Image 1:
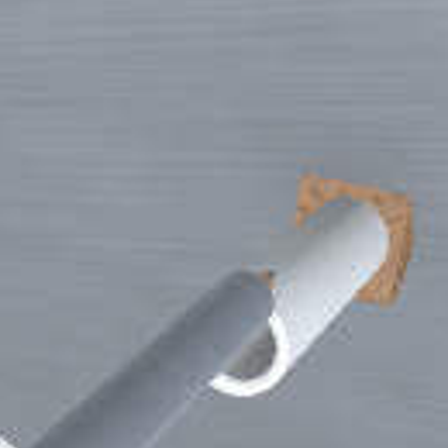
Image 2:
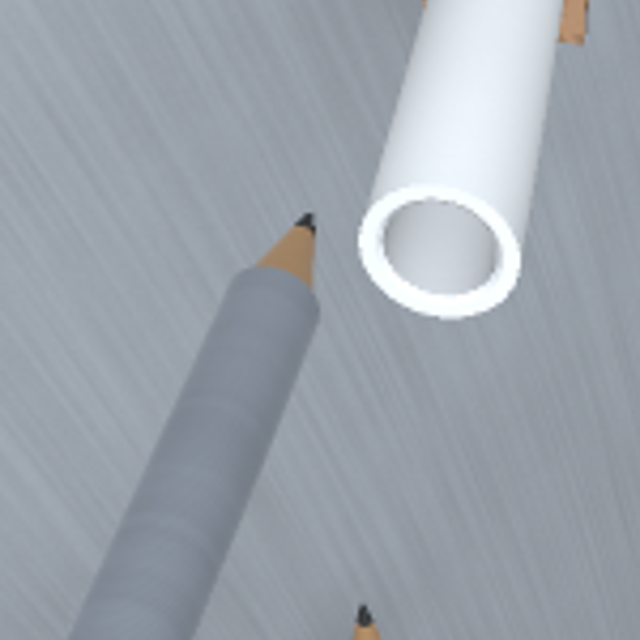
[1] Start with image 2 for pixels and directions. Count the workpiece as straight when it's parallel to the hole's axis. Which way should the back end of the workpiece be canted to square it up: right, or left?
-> It should be canted right.
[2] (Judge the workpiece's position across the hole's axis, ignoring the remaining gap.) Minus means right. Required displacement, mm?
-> -11.3 mm
